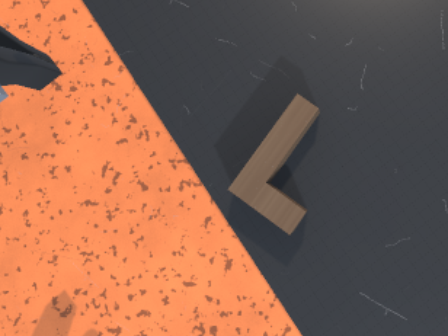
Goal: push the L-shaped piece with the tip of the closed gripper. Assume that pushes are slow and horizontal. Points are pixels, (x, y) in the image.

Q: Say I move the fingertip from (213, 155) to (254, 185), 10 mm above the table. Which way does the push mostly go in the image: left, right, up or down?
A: right

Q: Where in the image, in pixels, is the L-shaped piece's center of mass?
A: (276, 166)

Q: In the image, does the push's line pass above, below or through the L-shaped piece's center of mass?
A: Below it

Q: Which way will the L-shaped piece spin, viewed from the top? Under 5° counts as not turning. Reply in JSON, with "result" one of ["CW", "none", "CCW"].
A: {"result": "CCW"}
